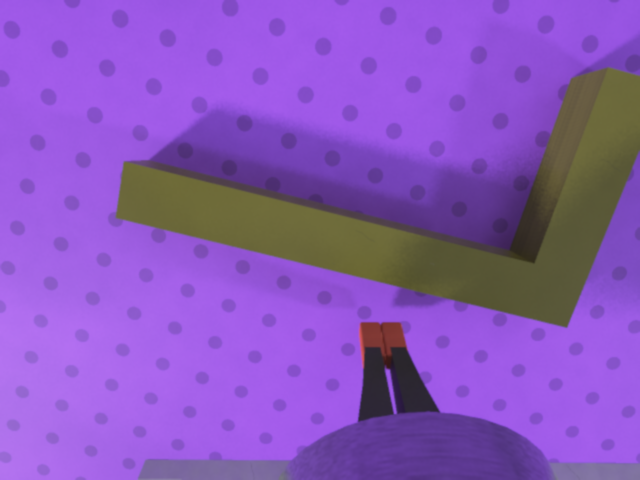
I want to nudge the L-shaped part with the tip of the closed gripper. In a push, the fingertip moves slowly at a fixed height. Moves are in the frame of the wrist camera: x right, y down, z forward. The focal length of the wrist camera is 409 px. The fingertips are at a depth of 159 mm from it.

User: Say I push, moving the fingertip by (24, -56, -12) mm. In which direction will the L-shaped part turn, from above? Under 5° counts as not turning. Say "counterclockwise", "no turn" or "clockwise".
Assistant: counterclockwise
